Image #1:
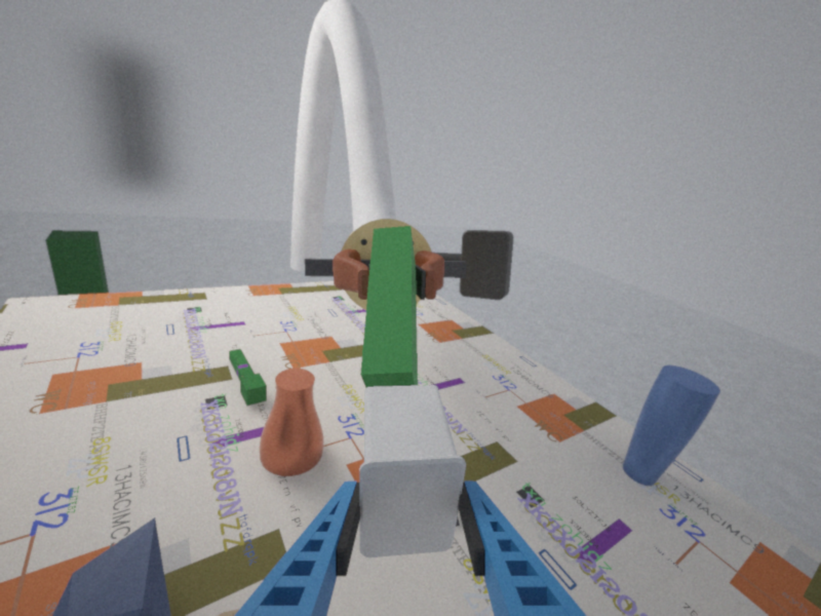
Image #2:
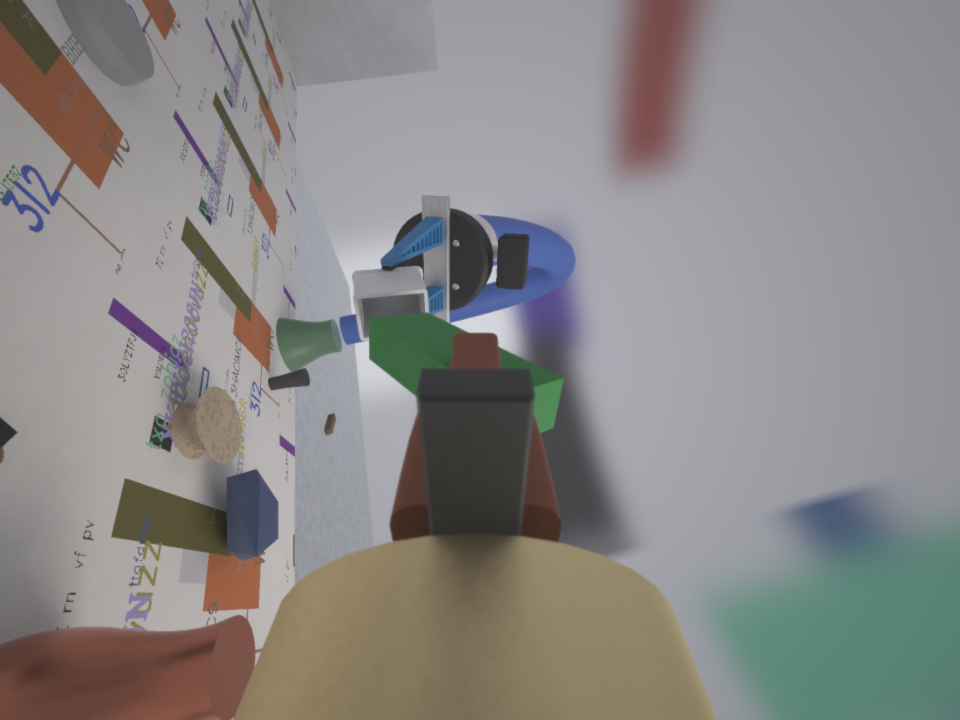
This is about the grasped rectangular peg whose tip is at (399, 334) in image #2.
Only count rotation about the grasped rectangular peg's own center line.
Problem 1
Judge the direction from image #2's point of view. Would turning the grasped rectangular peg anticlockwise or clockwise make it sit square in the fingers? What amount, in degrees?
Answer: 11 degrees anticlockwise
